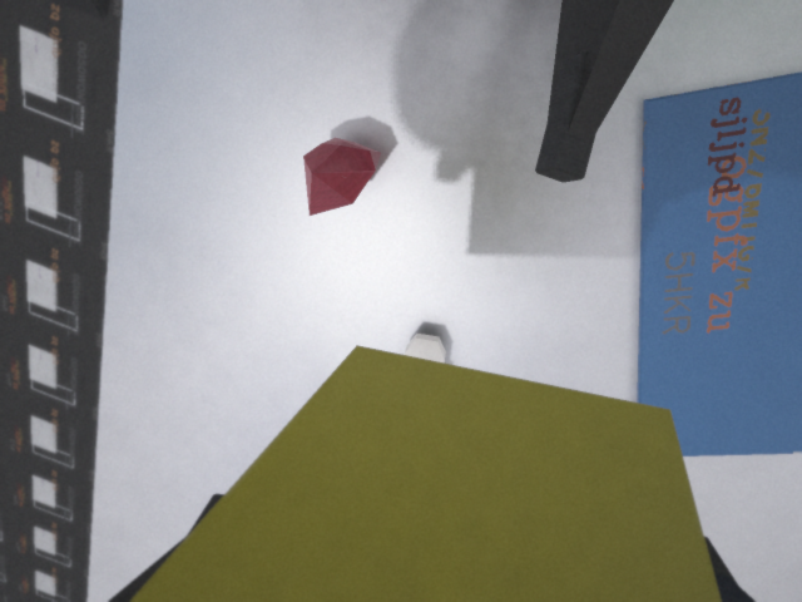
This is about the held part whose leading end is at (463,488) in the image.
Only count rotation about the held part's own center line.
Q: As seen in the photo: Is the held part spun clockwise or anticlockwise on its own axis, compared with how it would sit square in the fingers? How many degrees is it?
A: Clockwise, 14°

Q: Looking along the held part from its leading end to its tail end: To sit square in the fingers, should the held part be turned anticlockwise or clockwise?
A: Anticlockwise
